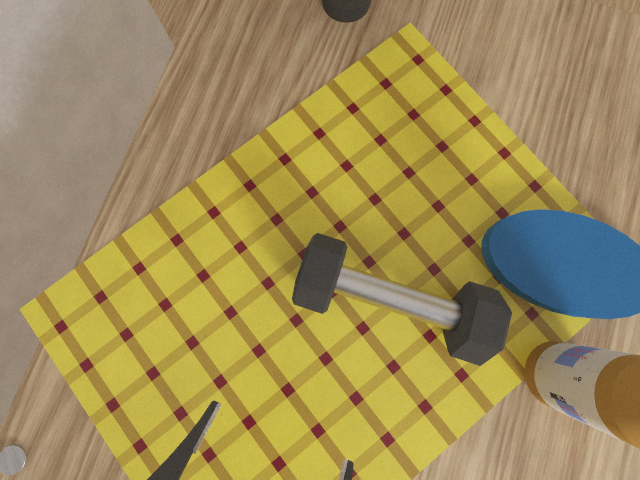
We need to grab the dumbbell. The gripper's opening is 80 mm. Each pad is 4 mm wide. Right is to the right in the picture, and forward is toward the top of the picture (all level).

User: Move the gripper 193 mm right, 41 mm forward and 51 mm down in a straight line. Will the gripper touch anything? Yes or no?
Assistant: Yes
